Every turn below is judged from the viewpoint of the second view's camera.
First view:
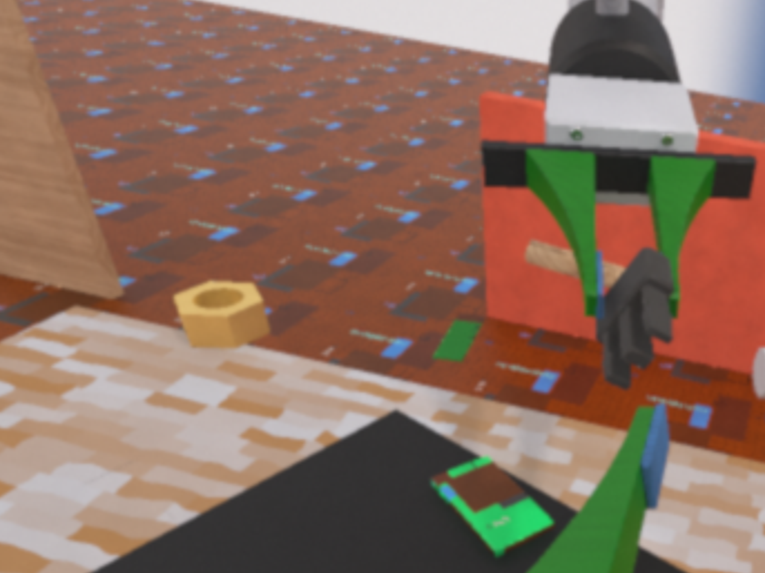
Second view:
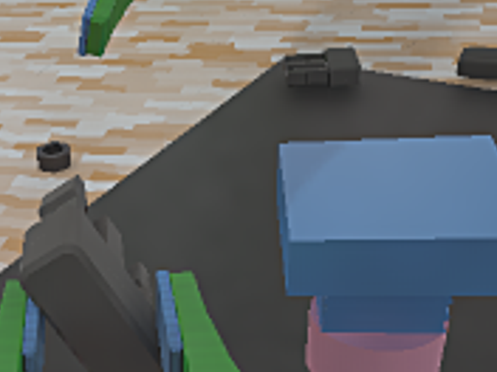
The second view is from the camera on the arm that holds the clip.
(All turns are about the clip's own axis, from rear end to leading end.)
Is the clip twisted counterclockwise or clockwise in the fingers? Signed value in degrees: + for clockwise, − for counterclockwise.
-31

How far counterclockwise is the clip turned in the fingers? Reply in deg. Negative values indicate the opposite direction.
31
